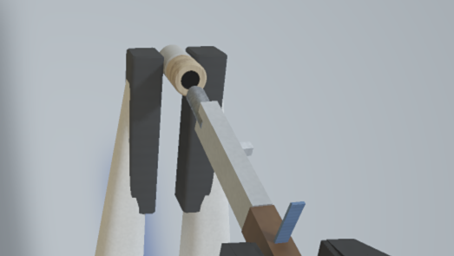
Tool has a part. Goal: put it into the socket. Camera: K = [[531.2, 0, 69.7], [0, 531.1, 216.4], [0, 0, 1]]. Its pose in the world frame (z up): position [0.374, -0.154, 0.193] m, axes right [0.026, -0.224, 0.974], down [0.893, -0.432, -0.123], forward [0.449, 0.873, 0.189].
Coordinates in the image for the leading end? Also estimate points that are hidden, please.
(193, 91)

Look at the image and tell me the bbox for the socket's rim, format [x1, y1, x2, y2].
[180, 70, 199, 89]

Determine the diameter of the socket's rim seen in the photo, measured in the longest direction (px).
20

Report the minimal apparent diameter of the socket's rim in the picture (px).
18

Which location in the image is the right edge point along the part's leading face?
(200, 91)

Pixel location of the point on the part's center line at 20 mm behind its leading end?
(224, 153)

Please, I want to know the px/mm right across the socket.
4.5

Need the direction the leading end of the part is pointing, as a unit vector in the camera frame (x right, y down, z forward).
[-0.13, -0.73, 0.67]

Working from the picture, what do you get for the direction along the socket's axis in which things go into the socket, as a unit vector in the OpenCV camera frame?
[-0.02, -0.47, 0.88]

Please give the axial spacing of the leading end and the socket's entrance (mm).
7.7

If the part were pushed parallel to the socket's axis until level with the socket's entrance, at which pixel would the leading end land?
(185, 82)

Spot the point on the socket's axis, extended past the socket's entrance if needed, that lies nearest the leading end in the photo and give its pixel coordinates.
(198, 89)

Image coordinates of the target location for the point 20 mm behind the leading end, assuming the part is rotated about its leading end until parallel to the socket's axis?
(219, 121)

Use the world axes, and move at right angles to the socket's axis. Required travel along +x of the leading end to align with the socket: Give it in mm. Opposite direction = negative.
-0.5

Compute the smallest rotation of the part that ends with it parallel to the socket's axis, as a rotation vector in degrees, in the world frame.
[6, 4, -19]

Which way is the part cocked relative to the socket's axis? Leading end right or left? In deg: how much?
6° left

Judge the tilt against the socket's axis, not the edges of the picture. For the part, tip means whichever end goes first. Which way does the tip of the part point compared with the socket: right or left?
Left

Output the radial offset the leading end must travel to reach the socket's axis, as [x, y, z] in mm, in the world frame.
[-0.5, -0.2, 0.9]

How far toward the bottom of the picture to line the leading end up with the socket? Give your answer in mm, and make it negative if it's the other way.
-0.5

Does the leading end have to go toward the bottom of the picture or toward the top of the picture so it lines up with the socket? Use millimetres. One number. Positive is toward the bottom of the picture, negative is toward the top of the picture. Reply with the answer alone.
-0.5

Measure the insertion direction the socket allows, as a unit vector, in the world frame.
[-0.03, 0.98, 0.20]

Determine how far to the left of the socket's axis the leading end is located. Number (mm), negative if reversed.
+0.9

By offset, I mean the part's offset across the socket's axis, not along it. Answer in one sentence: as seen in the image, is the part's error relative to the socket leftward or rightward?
Its error is leftward.

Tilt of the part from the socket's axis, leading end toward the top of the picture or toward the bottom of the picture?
up

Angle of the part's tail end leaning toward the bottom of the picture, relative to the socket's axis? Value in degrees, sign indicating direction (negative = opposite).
+19

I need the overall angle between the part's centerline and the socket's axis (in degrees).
20
